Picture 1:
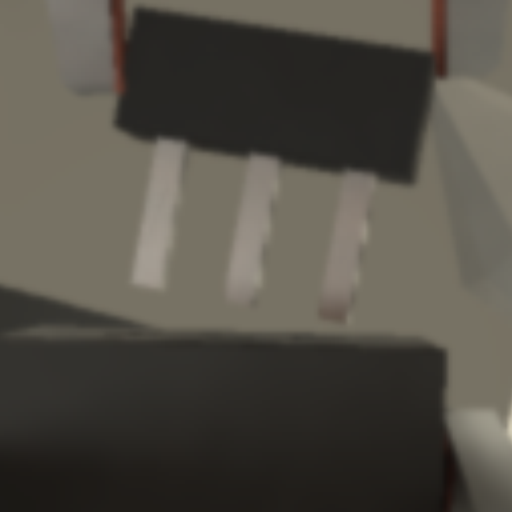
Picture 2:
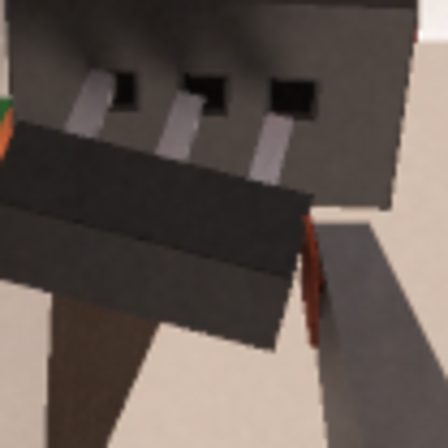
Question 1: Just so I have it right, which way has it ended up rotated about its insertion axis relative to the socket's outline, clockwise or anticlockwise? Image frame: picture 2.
Clockwise

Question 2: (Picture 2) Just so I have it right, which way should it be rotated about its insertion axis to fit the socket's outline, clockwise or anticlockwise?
Anticlockwise

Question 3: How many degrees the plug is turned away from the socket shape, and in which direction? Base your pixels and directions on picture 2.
7° clockwise

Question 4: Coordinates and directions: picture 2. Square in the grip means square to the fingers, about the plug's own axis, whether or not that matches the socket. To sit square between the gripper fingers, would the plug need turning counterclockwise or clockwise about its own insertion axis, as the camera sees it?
Counterclockwise

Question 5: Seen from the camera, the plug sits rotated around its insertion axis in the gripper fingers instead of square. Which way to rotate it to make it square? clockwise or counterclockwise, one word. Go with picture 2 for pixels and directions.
counterclockwise

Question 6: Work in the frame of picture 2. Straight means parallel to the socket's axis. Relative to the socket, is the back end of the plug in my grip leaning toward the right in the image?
No

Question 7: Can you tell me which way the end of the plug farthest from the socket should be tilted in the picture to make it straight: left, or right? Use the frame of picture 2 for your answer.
Right

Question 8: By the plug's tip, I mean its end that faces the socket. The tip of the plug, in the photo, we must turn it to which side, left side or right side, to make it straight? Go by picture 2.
left

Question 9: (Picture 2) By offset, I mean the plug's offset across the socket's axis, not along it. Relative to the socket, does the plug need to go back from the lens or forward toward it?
Back from the lens, 1.5 mm.

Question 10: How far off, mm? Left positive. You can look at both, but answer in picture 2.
1.7 mm

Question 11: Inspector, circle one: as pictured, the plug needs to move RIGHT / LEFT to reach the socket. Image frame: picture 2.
Right
